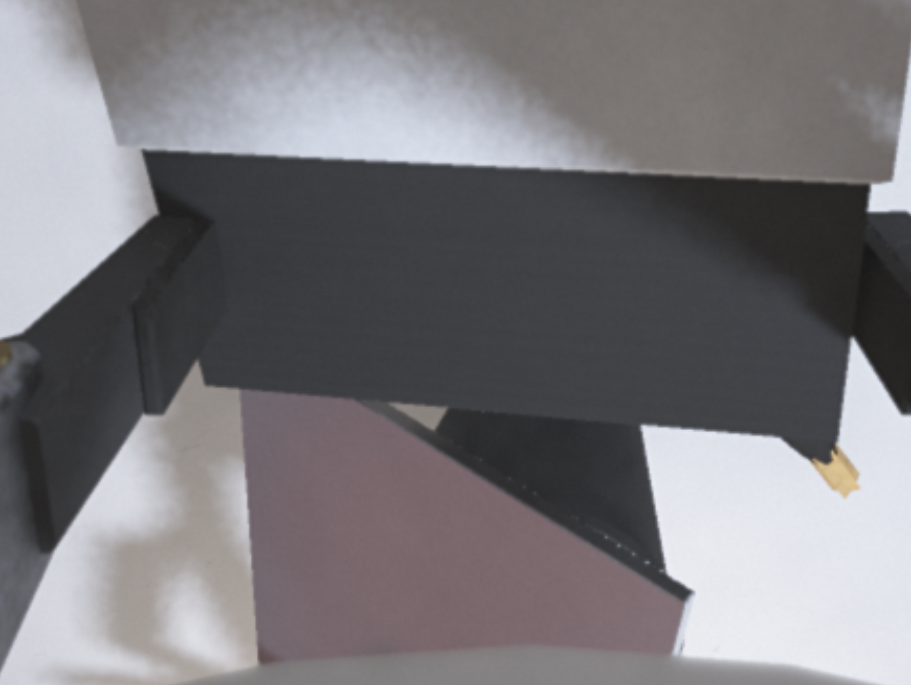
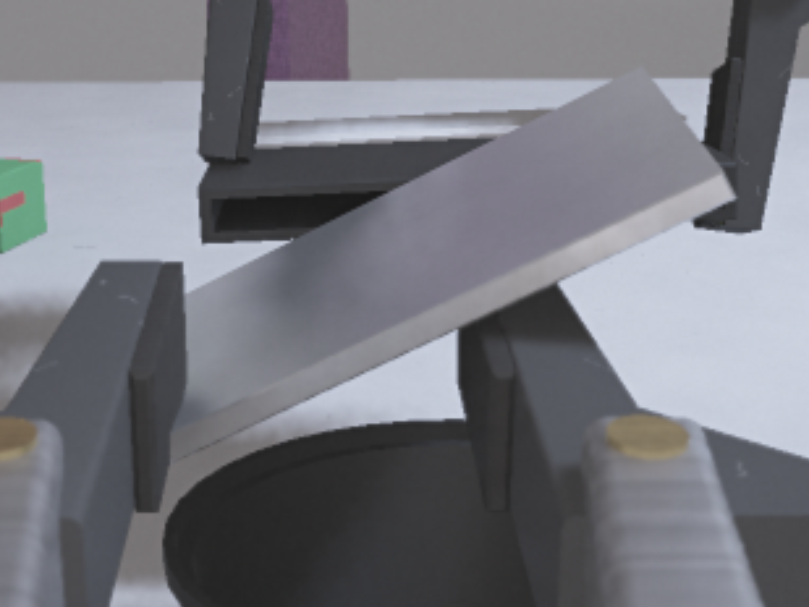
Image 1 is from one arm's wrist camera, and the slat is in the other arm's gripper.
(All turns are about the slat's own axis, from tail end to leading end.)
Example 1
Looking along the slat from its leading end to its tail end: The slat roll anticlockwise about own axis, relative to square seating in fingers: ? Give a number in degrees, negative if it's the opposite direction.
-28
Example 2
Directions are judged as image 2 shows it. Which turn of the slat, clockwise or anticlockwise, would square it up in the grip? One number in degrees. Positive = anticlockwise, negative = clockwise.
-28
